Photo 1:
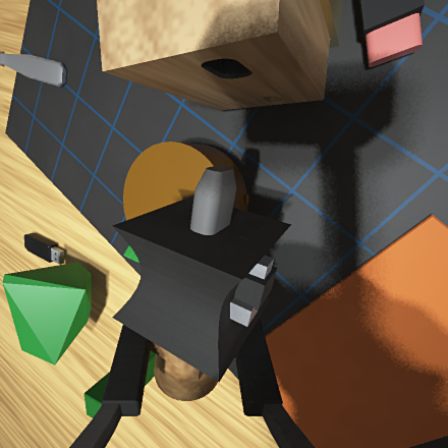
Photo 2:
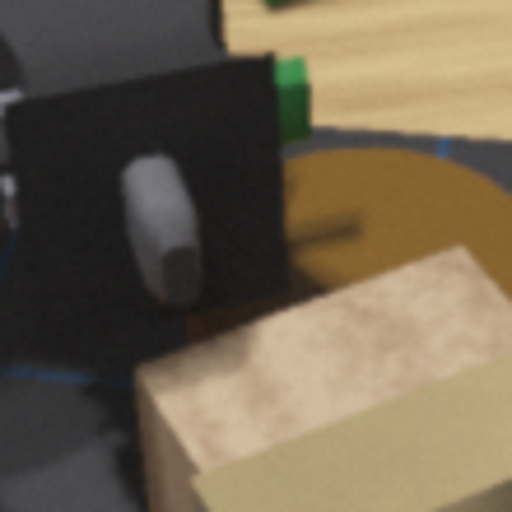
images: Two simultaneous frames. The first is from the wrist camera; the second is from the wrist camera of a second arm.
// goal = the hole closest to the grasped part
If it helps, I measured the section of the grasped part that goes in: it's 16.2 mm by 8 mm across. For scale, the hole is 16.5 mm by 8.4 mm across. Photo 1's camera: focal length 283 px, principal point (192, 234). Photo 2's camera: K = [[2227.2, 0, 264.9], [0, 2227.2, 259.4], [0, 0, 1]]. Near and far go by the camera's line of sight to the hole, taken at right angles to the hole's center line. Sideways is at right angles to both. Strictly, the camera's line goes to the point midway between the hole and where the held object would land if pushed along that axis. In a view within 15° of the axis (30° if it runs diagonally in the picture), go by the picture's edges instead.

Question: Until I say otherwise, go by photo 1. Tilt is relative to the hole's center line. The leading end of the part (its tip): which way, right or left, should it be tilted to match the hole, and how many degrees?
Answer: Left, 8°
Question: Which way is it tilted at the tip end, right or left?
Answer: right
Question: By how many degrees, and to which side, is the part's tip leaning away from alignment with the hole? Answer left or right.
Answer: 8 degrees, right
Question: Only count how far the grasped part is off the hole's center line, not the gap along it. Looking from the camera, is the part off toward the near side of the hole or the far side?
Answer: Near side
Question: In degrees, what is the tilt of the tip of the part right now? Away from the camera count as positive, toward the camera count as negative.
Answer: -9°
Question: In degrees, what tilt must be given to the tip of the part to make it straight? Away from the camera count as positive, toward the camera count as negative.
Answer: +9°
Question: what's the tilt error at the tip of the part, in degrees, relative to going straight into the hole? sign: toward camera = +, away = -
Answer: +9°
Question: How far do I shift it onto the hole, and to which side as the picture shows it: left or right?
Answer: 1.5 mm to the right
